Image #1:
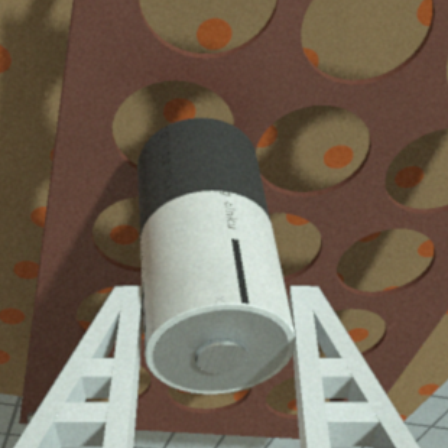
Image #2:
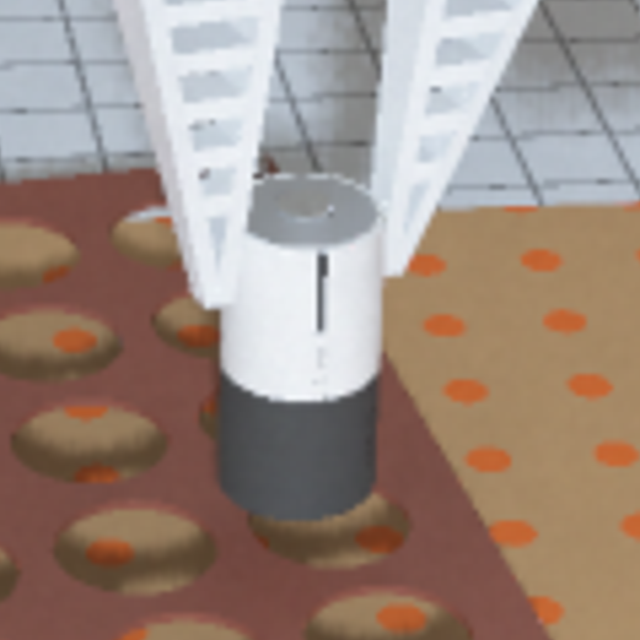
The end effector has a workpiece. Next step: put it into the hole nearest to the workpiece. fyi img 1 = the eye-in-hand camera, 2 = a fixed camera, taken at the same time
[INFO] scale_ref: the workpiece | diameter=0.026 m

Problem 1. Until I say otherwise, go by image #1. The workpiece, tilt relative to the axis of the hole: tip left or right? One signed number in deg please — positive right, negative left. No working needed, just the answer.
-1
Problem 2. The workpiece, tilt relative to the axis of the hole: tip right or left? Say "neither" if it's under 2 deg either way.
neither
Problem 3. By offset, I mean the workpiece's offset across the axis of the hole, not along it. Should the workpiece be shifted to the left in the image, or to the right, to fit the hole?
It should be shifted to the left.
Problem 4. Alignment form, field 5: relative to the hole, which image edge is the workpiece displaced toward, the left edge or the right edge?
Right edge
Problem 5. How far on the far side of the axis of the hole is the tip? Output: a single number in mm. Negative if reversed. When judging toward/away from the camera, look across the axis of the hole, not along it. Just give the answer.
+3.6
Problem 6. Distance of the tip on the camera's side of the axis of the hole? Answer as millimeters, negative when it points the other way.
-3.6
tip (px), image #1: [197, 165]
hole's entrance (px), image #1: [173, 132]
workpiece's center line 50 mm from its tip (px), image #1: [221, 353]
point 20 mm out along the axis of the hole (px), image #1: [178, 193]
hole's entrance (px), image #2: [329, 520]
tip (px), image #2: [296, 478]
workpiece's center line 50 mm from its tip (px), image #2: [304, 210]
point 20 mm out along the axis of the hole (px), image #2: [334, 416]
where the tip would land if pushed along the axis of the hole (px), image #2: [294, 517]
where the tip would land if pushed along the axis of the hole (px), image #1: [195, 143]
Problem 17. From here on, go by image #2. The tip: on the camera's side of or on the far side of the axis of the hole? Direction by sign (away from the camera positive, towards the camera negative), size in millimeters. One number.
+0.5
